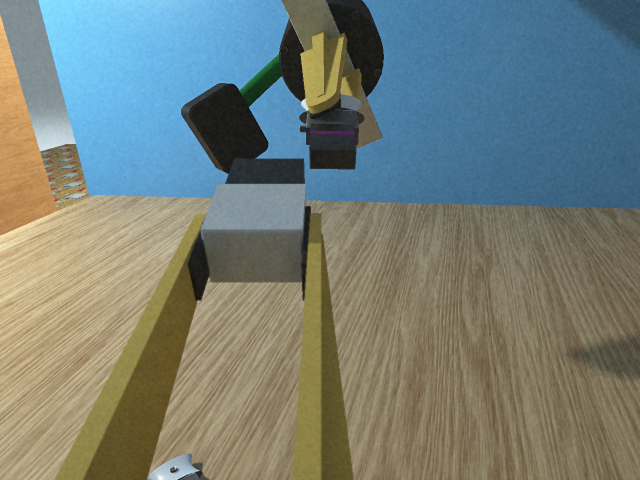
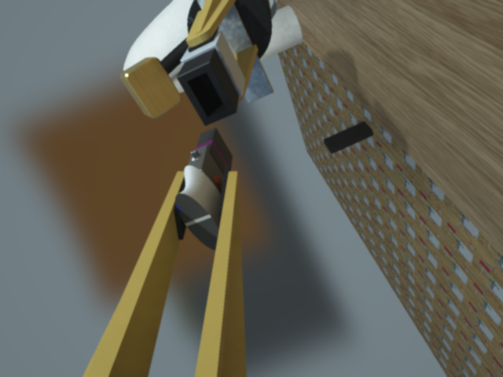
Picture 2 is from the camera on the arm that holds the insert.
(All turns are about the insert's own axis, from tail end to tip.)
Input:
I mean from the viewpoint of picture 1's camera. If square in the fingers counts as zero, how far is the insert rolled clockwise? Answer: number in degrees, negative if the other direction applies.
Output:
25
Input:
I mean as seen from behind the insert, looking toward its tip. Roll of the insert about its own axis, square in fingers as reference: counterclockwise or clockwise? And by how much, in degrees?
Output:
25° counterclockwise
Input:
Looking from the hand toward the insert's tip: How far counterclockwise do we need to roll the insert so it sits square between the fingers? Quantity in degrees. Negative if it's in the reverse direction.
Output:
-25
